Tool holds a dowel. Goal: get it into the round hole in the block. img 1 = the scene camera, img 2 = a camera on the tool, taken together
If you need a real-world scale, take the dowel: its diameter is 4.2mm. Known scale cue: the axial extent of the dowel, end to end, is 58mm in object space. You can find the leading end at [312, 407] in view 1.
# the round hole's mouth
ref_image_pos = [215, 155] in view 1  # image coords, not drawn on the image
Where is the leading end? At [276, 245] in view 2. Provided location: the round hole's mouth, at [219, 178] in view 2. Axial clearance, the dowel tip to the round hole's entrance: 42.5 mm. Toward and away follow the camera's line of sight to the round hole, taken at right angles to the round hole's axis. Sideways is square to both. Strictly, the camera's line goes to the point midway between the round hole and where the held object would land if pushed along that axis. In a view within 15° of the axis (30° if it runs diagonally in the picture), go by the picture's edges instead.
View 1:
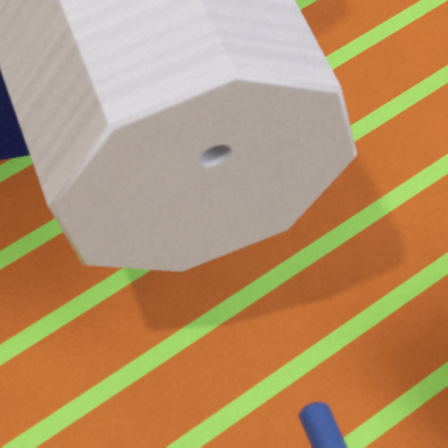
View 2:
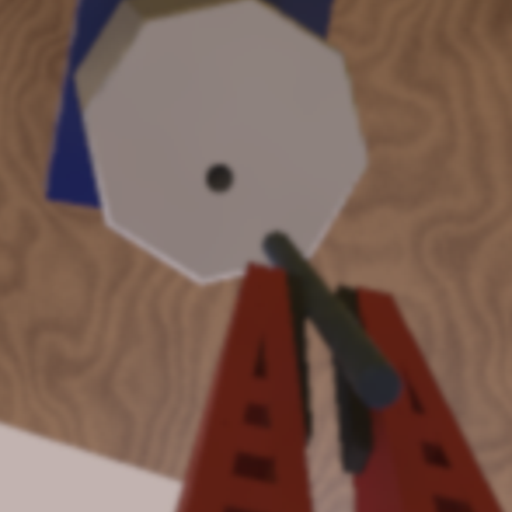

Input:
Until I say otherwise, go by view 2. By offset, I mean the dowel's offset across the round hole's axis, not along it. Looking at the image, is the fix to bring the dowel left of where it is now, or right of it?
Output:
The fix is to bring it left.

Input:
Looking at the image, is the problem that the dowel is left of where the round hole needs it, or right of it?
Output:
It's right of it.

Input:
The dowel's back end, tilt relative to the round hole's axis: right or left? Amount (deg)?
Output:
0.3° left

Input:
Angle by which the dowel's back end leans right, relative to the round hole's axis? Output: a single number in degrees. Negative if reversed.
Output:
-0.3

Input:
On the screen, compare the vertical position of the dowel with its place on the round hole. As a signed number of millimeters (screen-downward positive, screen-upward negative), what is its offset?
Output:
+1 mm

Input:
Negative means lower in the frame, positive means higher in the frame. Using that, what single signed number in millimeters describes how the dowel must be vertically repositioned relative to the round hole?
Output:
+1 mm
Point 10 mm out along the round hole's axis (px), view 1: [239, 209]
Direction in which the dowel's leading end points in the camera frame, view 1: [-0.22, -0.77, 0.60]
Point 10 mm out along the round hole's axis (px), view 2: [227, 190]
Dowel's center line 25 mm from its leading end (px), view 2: [311, 293]
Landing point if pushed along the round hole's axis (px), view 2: [231, 183]
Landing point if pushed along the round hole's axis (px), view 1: [201, 156]

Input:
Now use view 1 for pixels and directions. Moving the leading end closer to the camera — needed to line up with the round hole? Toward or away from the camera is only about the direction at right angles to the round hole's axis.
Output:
No
